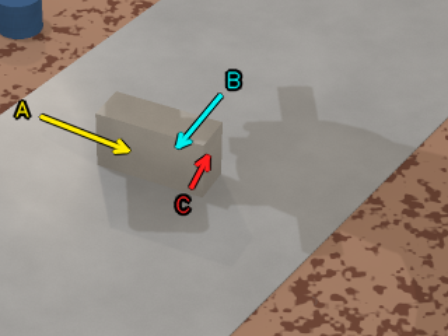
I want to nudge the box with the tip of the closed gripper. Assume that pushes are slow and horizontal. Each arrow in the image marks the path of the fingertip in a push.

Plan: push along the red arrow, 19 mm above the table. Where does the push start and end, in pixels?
From [191, 187] to [207, 157]

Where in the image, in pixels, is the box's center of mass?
[158, 143]

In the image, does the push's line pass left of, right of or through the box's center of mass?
Right of it

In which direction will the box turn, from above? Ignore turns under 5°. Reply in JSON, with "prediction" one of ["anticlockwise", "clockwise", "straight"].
{"prediction": "anticlockwise"}
